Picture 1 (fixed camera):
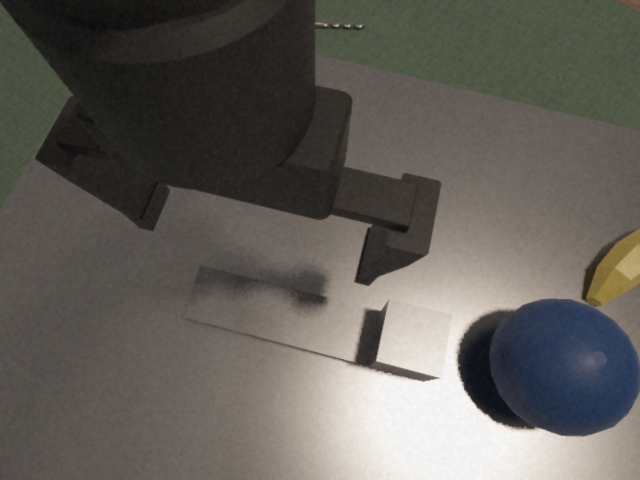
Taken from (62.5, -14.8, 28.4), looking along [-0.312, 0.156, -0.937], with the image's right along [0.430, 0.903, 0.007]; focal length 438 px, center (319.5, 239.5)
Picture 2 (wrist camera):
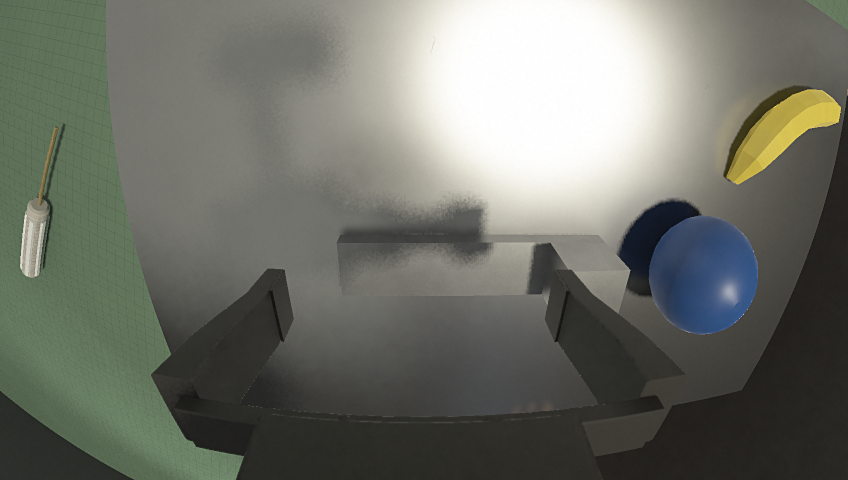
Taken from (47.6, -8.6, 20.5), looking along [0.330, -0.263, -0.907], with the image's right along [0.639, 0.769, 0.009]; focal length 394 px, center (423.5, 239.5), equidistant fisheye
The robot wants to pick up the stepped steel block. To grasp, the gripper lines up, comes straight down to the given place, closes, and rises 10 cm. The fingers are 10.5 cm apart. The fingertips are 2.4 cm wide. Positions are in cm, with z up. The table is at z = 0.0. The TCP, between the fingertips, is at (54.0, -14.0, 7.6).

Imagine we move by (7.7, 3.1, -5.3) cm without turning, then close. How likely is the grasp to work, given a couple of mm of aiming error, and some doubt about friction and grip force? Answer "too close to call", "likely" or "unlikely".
likely
